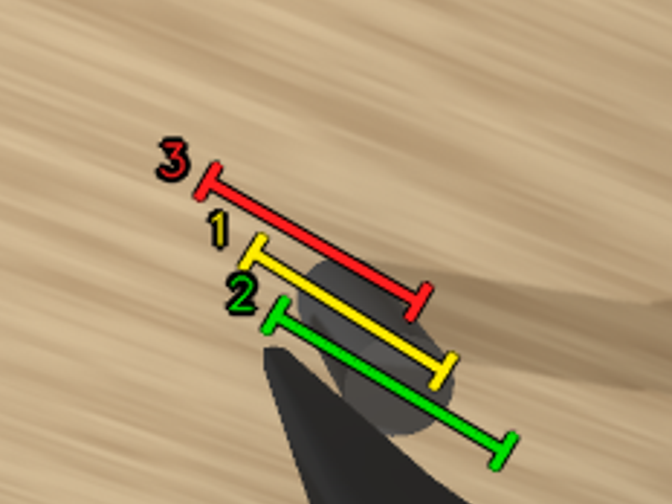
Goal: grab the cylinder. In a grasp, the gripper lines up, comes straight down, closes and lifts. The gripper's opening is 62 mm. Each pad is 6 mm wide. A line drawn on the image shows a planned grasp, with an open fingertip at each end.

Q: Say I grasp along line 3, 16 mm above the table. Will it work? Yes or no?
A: No
